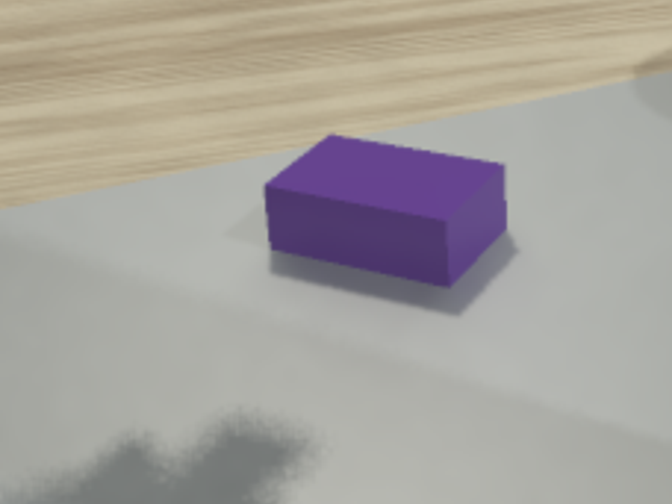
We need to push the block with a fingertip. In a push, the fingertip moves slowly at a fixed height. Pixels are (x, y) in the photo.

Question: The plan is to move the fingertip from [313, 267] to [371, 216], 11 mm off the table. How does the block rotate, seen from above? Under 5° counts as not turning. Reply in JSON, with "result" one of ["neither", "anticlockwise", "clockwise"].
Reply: {"result": "neither"}
